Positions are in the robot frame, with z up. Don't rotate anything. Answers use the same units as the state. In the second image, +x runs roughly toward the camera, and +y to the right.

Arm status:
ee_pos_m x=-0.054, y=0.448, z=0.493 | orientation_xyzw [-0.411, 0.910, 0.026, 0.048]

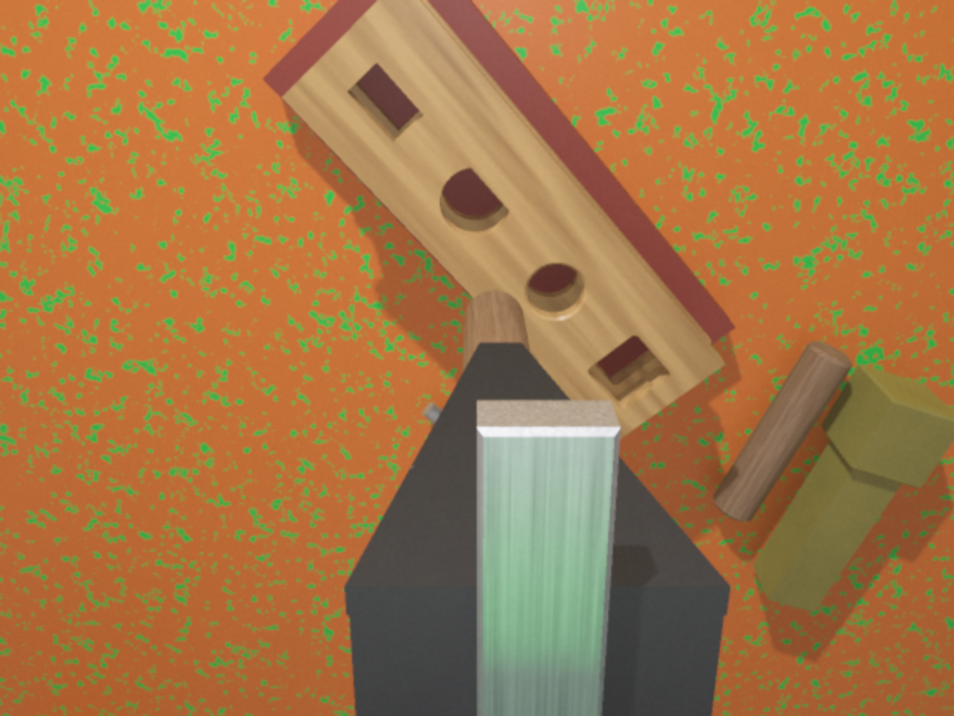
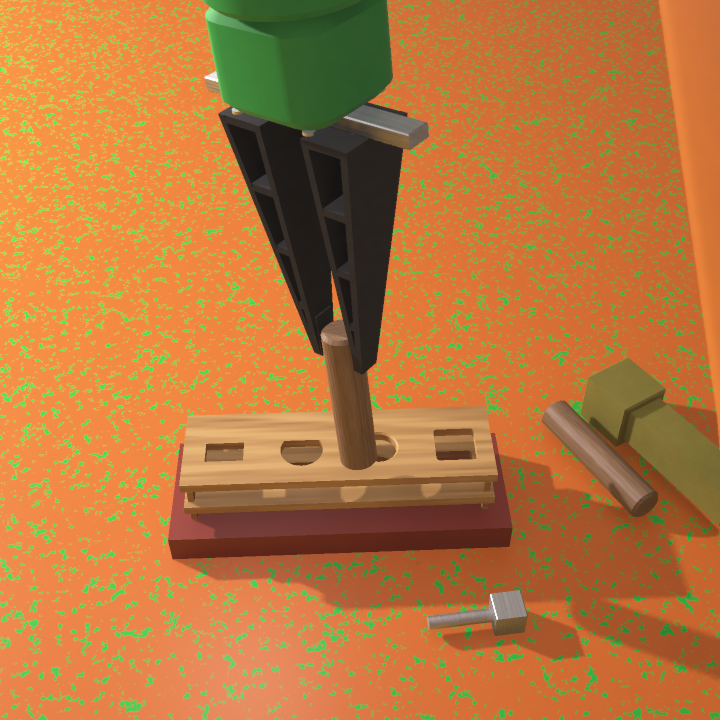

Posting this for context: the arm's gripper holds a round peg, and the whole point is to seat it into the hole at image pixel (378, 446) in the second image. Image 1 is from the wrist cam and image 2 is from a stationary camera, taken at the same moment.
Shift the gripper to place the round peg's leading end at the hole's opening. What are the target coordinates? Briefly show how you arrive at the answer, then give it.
Now at x=-0.054, y=0.448, z=0.493
Move by x=-0.017, y=0.010, z=-0.011
x: -0.054 - 0.017 = -0.071
y: 0.448 + 0.010 = 0.458
z: 0.493 - 0.011 = 0.482
Final answer: x=-0.071, y=0.458, z=0.482
